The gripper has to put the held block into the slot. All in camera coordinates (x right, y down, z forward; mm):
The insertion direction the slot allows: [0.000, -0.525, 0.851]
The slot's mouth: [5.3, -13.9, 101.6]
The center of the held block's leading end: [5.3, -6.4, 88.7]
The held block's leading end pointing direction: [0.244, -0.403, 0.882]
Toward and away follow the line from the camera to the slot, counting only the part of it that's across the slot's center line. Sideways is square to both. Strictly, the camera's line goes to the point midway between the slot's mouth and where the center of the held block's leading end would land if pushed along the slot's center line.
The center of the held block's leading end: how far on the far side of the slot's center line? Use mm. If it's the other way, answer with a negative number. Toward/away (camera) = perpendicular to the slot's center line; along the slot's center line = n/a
-0.4
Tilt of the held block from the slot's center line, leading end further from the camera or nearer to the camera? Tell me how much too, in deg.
8.8° further
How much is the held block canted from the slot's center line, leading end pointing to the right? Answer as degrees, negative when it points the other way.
13.1
